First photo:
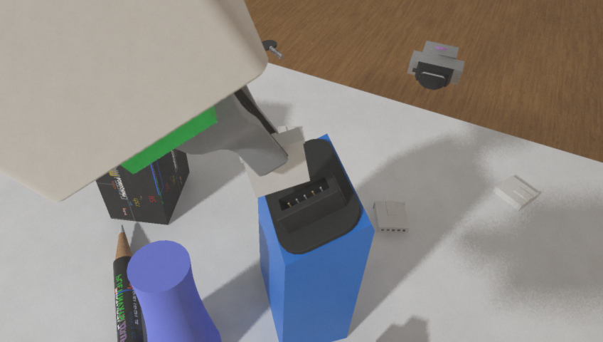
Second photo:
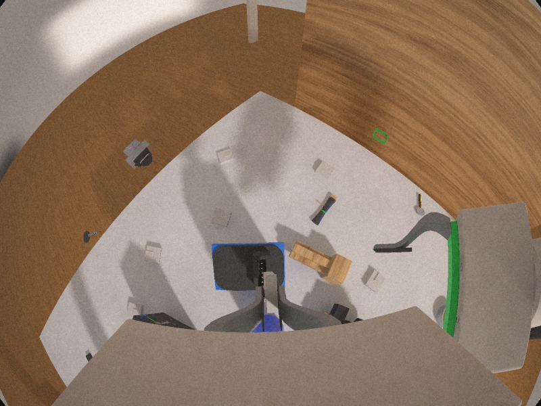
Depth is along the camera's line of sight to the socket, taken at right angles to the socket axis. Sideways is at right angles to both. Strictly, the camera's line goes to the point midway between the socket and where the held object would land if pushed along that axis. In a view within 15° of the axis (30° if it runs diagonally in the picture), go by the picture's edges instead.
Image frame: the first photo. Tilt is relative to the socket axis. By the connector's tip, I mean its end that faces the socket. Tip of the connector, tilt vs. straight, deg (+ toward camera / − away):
-7°

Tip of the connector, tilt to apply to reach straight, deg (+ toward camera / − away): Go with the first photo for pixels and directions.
7°

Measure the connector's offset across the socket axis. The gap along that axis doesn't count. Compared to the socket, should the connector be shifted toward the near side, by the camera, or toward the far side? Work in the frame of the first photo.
Toward the far side, 3.7 mm.

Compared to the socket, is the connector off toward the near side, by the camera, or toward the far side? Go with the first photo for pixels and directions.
Toward the near side, 3.7 mm.

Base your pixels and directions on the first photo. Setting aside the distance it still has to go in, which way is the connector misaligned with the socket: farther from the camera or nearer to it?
Nearer

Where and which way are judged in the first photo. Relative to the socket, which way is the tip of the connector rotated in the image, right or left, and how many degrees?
Left, 12 degrees

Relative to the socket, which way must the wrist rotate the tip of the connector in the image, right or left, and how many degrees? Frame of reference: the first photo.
Right, 12 degrees

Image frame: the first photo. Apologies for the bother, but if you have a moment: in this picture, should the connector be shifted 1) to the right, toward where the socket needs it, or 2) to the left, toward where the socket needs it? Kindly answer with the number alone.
1

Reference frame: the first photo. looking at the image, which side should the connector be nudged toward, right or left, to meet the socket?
right
